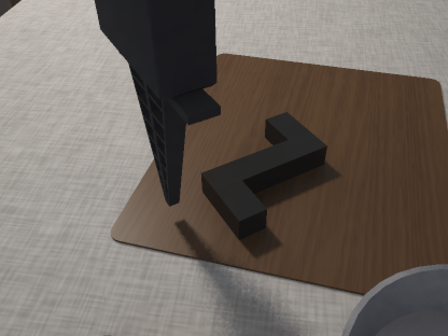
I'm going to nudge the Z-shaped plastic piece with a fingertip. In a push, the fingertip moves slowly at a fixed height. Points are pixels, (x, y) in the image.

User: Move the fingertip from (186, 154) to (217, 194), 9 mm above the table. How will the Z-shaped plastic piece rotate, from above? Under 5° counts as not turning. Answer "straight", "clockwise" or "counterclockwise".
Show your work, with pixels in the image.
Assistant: In the image, it goes mostly down.
The center of mass is at (265, 168).
The push's line passes left of the center of mass.
Pushing down, left of the center of mass, turns it counterclockwise.
Answer: counterclockwise
